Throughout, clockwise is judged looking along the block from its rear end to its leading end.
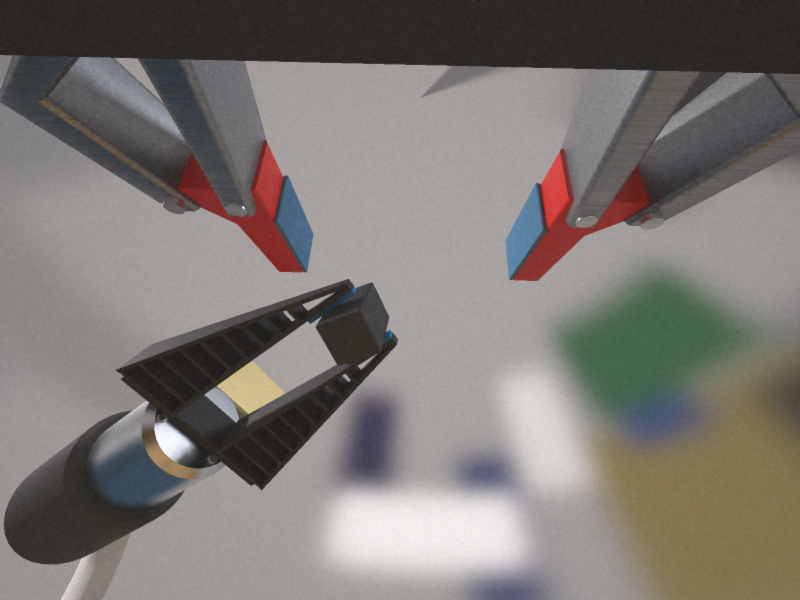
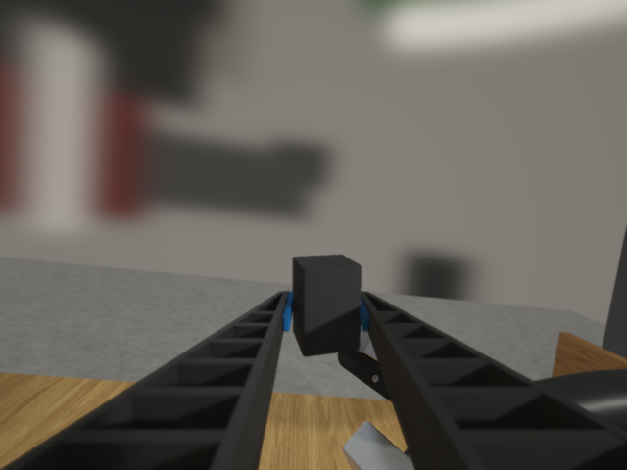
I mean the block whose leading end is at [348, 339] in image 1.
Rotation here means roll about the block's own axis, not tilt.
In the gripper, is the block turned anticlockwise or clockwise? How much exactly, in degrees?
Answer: Anticlockwise, 14°
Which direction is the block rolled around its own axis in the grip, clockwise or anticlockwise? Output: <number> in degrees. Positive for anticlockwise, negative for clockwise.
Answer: 14
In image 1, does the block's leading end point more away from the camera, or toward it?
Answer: Toward
